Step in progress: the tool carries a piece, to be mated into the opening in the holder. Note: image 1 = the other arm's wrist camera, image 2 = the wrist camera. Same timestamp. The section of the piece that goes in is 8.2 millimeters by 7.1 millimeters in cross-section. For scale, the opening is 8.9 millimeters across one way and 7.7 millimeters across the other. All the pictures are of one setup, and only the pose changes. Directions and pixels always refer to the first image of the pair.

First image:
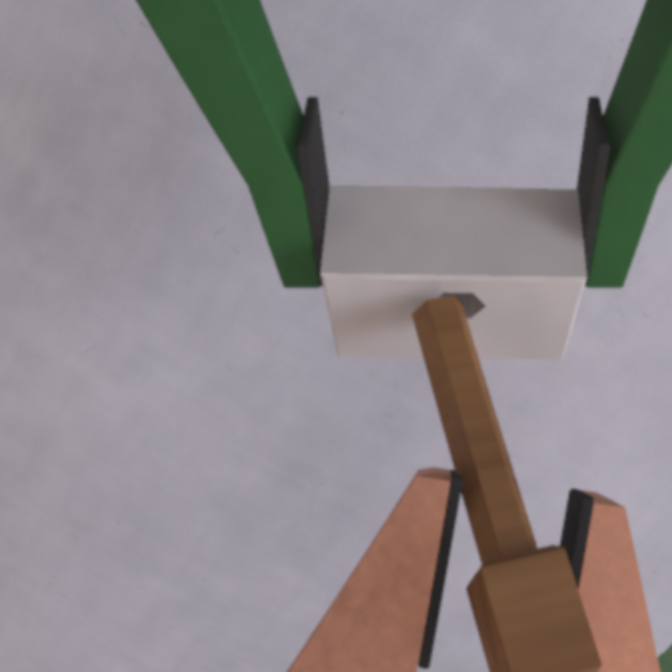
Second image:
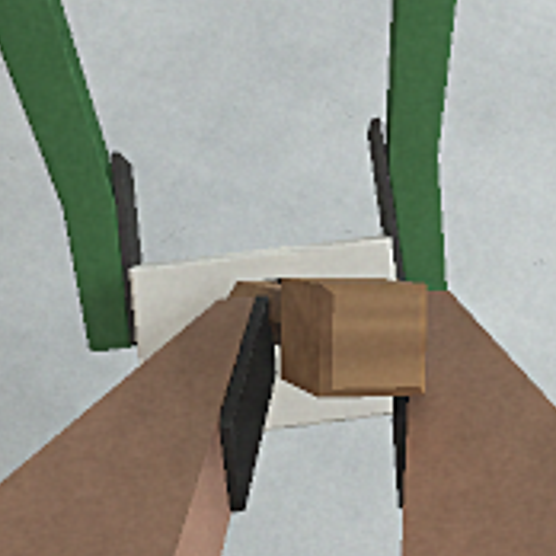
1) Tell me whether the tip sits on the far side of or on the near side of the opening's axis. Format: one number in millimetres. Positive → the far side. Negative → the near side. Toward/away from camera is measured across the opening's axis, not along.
-1
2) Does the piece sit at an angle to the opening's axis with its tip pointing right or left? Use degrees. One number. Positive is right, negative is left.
-15
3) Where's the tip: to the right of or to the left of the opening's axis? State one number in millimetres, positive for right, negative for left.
-3

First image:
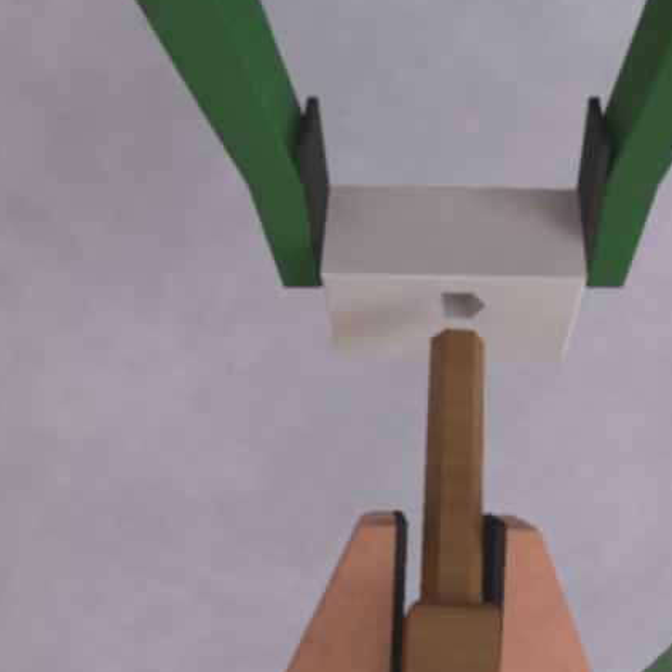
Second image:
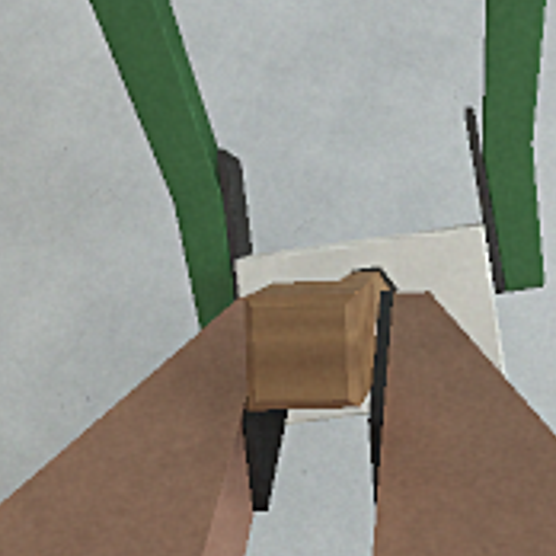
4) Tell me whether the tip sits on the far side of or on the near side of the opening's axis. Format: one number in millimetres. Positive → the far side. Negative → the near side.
0
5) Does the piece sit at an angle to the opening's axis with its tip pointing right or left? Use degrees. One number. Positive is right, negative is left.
1
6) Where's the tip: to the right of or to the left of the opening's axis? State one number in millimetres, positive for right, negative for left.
0

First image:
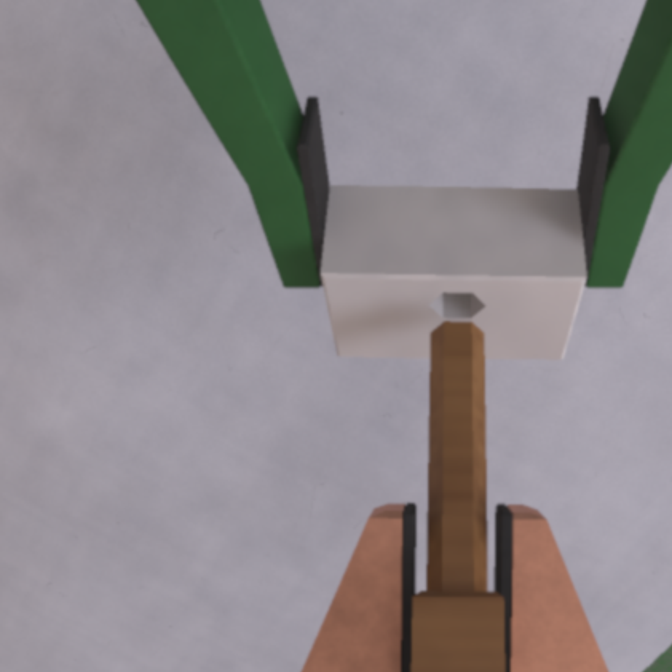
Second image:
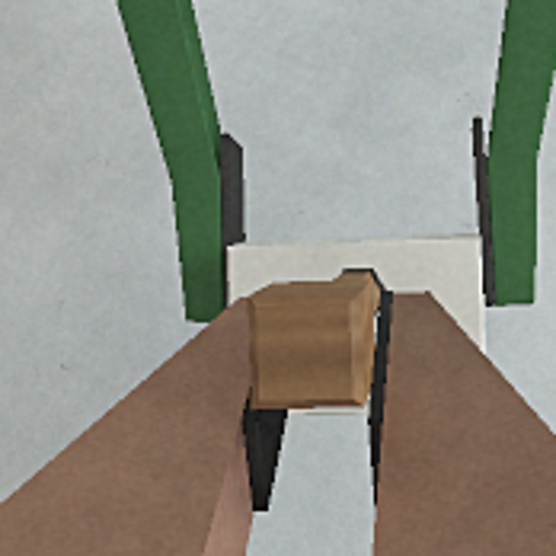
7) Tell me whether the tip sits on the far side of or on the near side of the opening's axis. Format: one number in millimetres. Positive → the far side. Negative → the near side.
0
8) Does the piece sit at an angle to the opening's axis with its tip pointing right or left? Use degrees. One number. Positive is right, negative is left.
0
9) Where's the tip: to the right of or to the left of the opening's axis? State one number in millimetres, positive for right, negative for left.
0

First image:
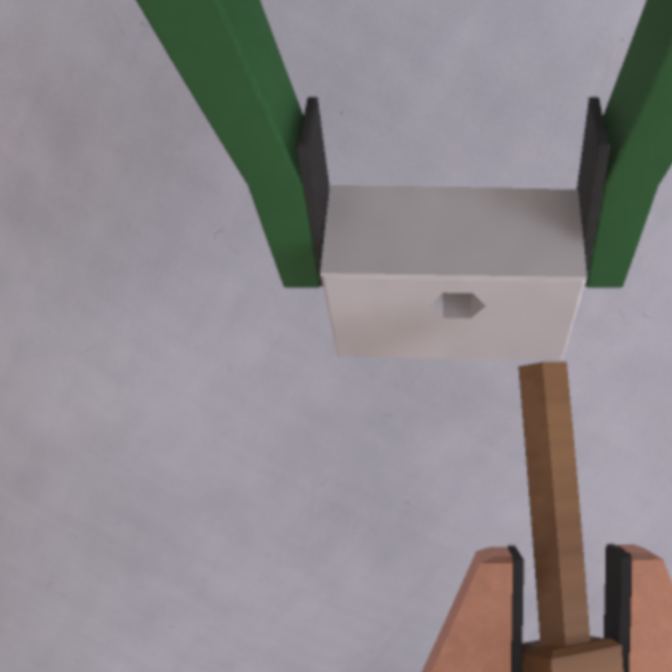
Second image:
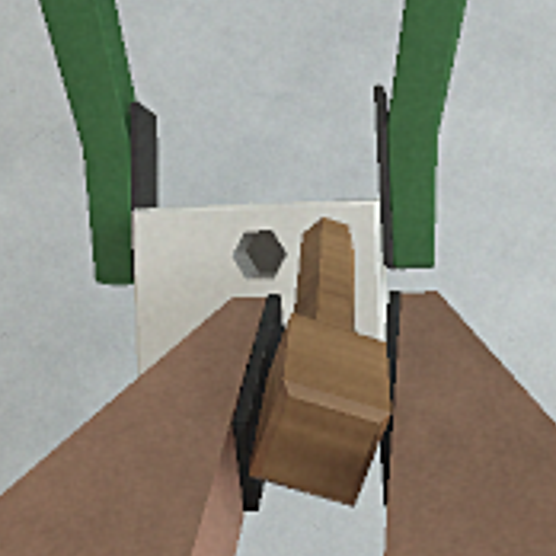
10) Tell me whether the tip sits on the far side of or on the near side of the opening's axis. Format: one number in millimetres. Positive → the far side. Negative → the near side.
-1
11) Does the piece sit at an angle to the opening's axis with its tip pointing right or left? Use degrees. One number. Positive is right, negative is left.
-3
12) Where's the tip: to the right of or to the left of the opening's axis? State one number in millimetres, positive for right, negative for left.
13

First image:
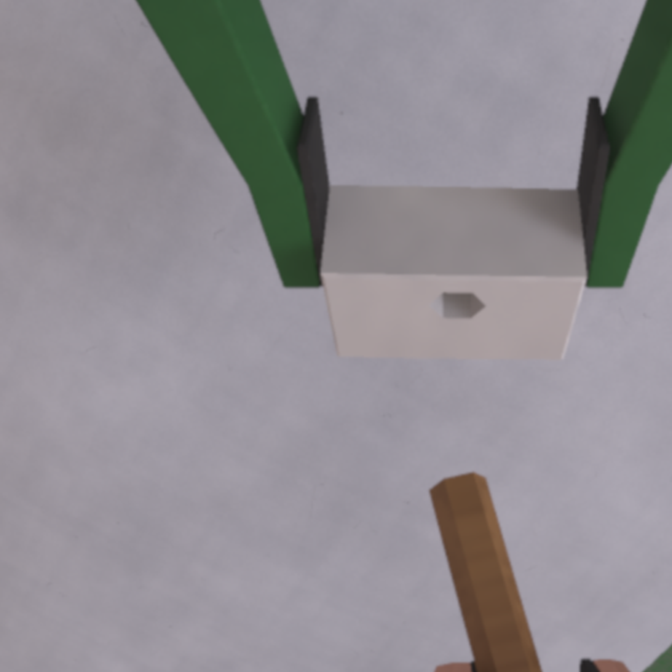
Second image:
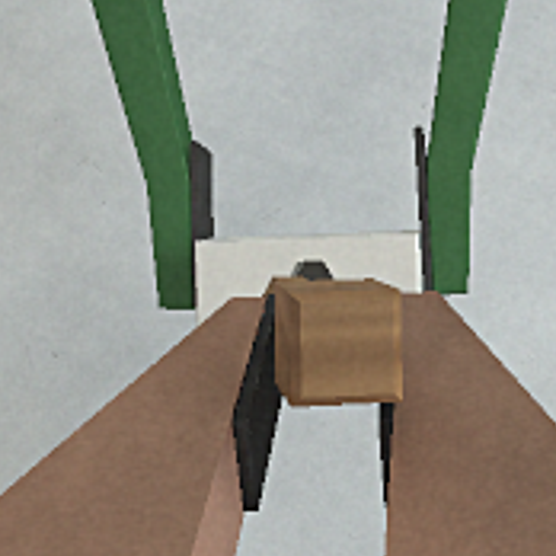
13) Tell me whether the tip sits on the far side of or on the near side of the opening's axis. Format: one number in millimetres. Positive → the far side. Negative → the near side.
0
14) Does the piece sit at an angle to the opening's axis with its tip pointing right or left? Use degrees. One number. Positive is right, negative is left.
-14
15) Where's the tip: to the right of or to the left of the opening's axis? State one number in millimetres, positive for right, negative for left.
0
